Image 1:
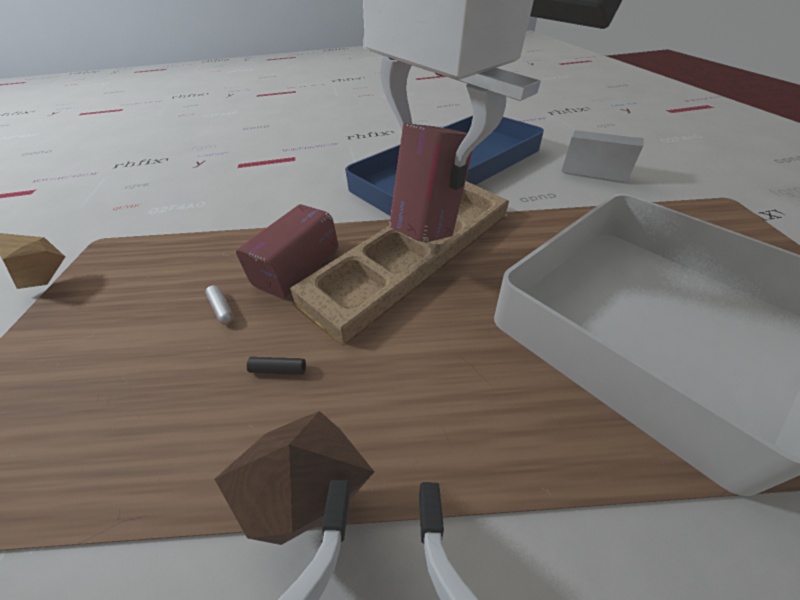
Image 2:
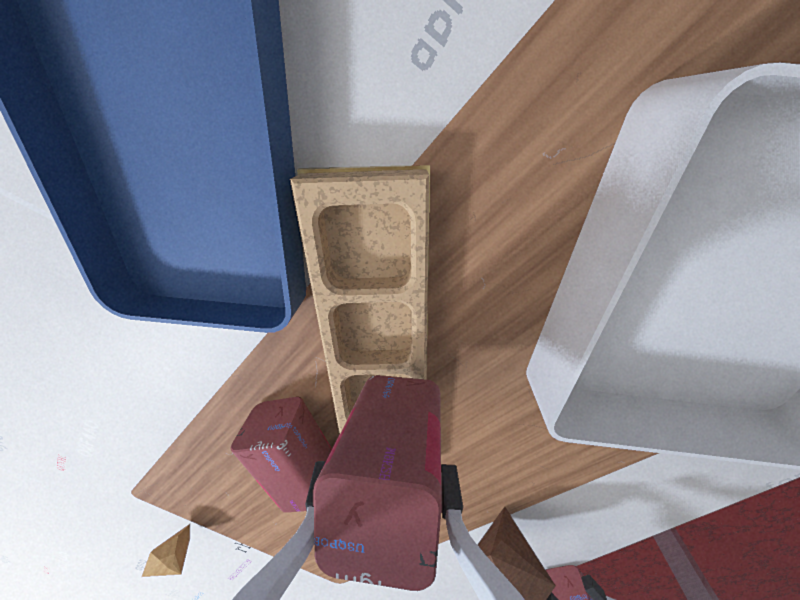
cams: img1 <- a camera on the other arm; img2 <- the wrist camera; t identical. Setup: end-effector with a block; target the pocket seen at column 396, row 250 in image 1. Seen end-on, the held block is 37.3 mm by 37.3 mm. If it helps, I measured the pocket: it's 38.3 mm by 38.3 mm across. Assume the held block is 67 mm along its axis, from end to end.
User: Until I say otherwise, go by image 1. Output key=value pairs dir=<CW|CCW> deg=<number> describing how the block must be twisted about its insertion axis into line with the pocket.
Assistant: dir=CCW deg=3
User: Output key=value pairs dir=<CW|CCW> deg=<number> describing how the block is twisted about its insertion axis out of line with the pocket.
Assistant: dir=CW deg=3
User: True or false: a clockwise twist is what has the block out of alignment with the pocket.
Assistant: True
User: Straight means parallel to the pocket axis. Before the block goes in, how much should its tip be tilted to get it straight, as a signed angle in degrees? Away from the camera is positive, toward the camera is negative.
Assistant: +19°
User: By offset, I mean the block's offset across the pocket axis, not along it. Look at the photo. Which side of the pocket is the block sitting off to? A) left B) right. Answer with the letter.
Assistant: B
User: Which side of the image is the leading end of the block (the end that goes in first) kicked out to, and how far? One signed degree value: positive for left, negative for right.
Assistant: 7°
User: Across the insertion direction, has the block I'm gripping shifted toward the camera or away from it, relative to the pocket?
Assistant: It has shifted away from the camera.
